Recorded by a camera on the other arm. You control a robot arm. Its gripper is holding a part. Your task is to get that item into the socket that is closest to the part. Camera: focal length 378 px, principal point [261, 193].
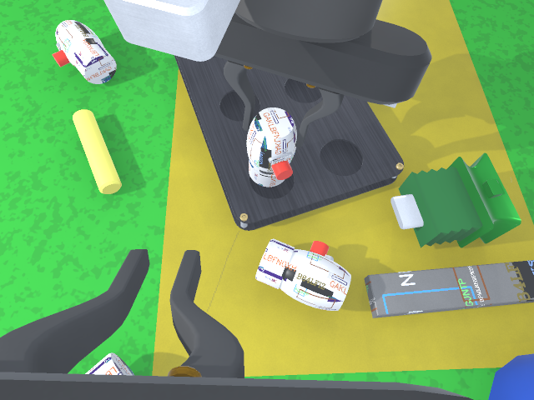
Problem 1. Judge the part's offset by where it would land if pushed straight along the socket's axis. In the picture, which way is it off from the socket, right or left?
left

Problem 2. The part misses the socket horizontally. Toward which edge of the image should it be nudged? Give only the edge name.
right

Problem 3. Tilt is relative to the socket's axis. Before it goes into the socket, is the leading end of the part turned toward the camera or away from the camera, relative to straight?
toward

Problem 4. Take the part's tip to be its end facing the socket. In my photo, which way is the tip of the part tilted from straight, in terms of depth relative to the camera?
Toward the camera

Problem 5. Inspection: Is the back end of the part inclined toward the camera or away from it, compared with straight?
The back end is inclined 2° away from the camera.

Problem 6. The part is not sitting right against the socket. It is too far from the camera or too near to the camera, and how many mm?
Too far from the camera, by 5.7 mm.
